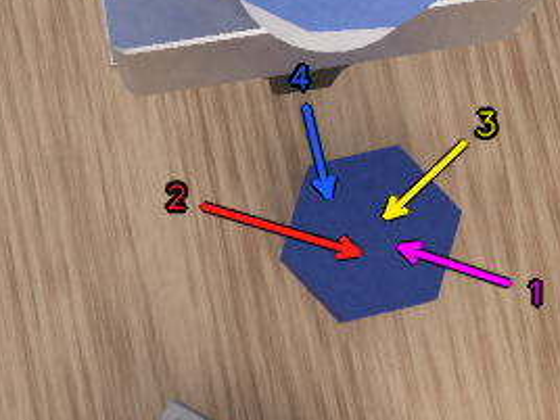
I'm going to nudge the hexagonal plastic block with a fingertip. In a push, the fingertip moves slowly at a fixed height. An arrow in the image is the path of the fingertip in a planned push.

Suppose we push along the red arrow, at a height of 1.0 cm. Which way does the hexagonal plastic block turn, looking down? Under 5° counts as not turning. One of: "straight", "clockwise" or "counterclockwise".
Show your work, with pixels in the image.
The push goes from [204, 206] to [357, 252].
In the image, it goes mostly right.
The center of mass is at [368, 236].
The push's line passes below the center of mass.
Pushing right, below the center of mass, turns it counterclockwise.
Answer: counterclockwise
